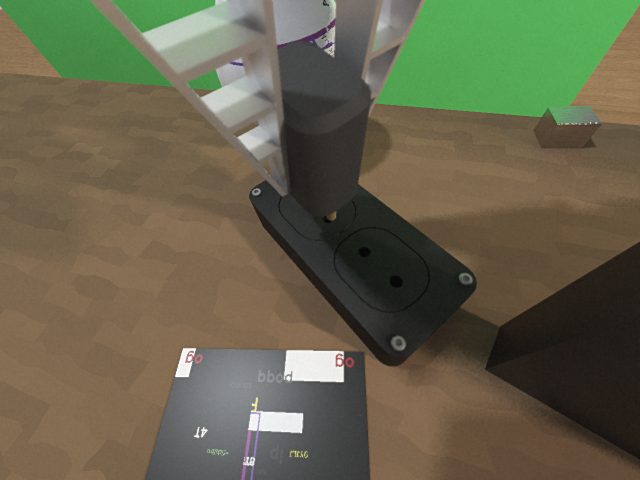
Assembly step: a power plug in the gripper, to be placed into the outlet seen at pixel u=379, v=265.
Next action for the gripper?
Swing the power plug's top 4° left and 10° to the far side, pivoting on its leading end. Move the power plug 27 mm right and 30 mm to the near side. Then push it straight in.
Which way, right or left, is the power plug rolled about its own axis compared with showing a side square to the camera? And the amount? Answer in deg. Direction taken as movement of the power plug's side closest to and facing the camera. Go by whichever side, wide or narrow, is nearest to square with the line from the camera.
Right, 35°
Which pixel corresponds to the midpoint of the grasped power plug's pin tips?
(318, 203)
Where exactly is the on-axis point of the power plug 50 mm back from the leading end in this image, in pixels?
(311, 119)
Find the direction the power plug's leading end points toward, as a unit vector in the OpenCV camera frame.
[0.04, 0.39, 0.92]
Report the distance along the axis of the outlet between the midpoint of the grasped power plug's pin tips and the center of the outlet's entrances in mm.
8 mm
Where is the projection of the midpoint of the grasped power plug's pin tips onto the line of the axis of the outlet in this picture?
(381, 256)
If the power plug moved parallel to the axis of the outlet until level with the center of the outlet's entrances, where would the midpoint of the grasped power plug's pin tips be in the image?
(320, 213)
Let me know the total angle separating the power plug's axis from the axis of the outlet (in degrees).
10°
